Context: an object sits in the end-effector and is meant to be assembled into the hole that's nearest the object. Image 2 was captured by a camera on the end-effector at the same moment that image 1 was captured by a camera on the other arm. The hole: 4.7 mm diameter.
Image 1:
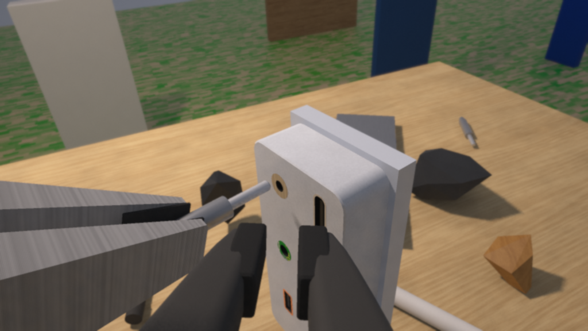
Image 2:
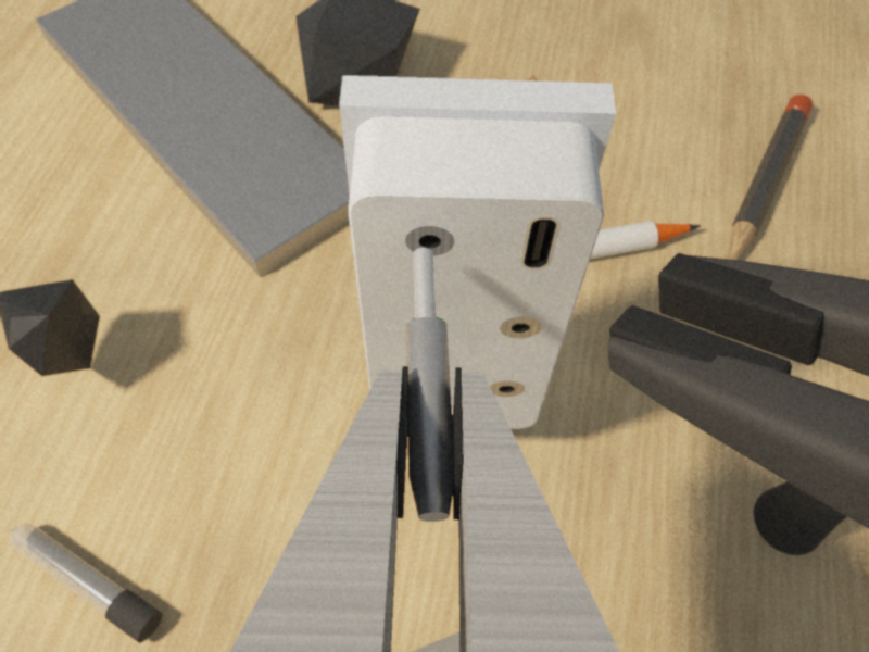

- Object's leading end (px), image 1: (268, 184)
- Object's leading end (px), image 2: (422, 251)
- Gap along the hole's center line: 4 mm
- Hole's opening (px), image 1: (279, 186)

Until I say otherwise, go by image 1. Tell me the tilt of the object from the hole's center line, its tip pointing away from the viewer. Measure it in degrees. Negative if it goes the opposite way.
3
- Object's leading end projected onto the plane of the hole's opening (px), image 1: (277, 180)
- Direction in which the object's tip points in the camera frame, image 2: [-0.04, -0.86, 0.52]
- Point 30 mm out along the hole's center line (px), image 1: (207, 221)
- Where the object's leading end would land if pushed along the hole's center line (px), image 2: (423, 235)
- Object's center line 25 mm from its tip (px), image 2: (427, 360)
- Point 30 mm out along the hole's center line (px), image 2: (426, 370)

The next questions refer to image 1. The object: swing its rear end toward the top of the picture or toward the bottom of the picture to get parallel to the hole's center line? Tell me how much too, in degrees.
2° up

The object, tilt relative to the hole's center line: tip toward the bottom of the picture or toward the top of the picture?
Up
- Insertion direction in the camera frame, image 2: [0.02, -0.86, 0.51]
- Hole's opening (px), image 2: (429, 241)
